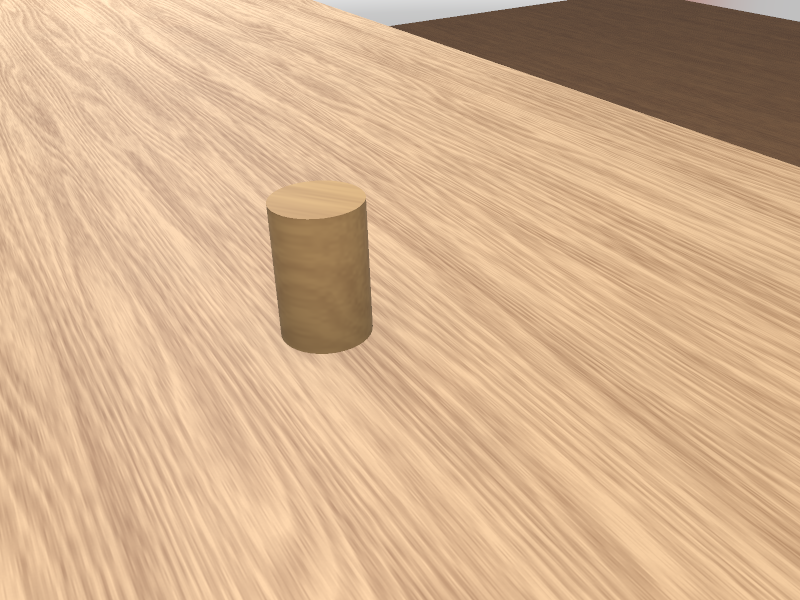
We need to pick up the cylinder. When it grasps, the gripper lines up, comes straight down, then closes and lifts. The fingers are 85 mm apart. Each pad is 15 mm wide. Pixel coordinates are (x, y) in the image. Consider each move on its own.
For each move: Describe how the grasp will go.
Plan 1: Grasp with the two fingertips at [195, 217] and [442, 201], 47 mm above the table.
It's held firmly, and lifts cleanly.
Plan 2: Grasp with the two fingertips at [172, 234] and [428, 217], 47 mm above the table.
It's held firmly, and lifts cleanly.
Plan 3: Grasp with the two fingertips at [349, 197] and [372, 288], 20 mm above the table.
A finger hits the cylinder on the way in.
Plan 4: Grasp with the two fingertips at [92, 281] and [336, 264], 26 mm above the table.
A finger hits the cylinder on the way in.
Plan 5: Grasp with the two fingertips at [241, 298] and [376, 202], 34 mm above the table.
It's held firmly, and lifts cleanly.
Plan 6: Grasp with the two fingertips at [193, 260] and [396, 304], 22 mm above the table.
It's held firmly, and lifts cleanly.
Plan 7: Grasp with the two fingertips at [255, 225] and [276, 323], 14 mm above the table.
A finger catches its edge, and pushes it aside.
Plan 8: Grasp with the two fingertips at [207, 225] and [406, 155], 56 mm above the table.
The fingers miss it, and close on air.
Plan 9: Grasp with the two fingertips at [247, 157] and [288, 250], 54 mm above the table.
The fingers miss it, and close on air.
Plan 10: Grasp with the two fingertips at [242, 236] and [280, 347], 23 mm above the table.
It slips out as the fingers close.
